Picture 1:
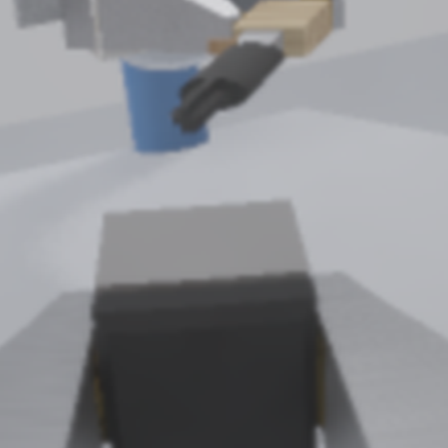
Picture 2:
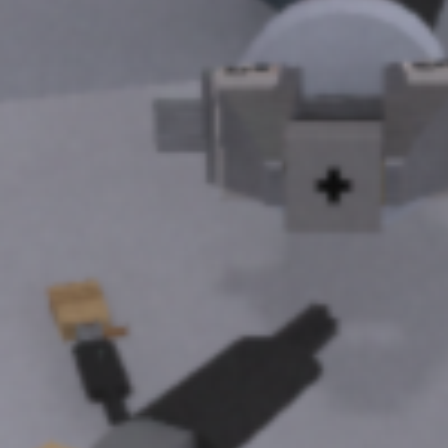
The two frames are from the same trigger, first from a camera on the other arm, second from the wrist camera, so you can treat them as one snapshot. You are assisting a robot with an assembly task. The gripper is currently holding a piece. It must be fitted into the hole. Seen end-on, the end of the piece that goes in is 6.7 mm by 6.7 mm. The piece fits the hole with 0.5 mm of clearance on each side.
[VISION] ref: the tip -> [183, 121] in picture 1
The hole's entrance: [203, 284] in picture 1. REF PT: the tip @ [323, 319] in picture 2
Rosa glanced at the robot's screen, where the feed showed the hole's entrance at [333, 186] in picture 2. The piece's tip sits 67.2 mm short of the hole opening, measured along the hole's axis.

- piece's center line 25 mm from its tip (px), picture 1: [226, 81]
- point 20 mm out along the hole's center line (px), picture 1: [197, 212]
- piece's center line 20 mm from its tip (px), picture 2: [263, 369]
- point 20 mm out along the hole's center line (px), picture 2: [329, 211]
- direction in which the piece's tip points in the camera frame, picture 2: [0.69, -0.25, 0.68]
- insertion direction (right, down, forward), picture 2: [0.38, -0.24, 0.89]
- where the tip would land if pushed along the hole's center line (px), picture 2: [340, 204]
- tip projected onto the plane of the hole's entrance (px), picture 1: [193, 313]
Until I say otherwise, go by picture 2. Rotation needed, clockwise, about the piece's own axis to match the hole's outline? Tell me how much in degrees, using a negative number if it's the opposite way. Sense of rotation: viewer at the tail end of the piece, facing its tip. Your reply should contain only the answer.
-1.5
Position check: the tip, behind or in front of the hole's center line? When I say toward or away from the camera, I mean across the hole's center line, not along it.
behind
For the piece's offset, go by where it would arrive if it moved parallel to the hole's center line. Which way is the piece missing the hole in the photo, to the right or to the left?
It's missing it to the right.
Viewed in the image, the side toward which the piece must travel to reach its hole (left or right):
Left
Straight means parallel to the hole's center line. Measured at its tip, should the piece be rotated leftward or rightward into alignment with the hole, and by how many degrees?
Leftward, 21.5°
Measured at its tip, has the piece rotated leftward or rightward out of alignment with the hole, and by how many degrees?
Rightward, 21.5°
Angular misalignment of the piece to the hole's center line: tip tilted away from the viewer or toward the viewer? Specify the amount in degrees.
4.9 degrees toward
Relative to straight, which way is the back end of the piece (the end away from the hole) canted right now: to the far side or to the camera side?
Far side
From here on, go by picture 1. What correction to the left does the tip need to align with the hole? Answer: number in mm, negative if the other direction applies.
-1.4
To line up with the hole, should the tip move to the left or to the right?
right
